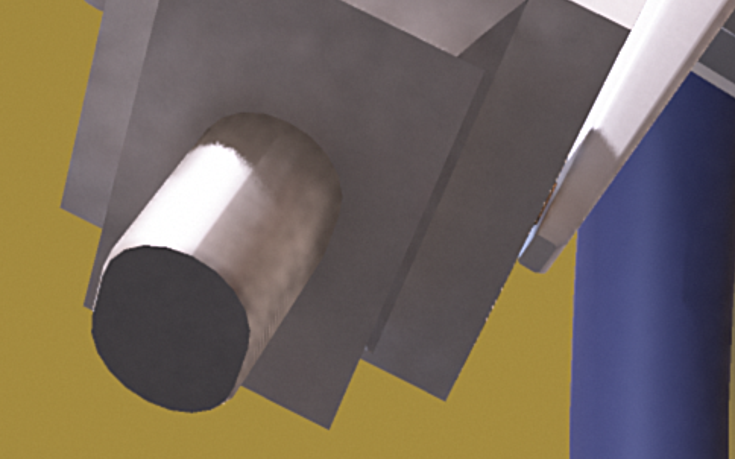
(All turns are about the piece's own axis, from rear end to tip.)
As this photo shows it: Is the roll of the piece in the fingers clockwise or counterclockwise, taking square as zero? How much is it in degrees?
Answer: counterclockwise, 7°
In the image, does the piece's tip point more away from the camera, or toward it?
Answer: toward
